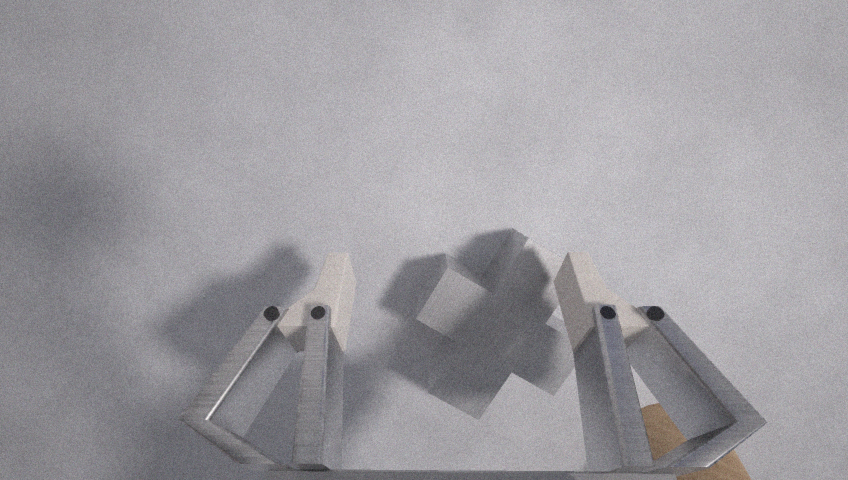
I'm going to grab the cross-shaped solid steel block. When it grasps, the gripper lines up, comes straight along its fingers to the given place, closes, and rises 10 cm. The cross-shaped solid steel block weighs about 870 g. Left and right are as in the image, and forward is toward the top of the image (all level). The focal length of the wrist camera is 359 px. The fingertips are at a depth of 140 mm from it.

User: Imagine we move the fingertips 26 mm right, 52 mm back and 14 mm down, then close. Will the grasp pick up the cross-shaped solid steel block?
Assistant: No.

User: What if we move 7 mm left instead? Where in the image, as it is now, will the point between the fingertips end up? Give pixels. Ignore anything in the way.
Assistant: (436, 268)

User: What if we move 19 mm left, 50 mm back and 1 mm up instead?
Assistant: (408, 386)

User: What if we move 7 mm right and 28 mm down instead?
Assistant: (467, 253)
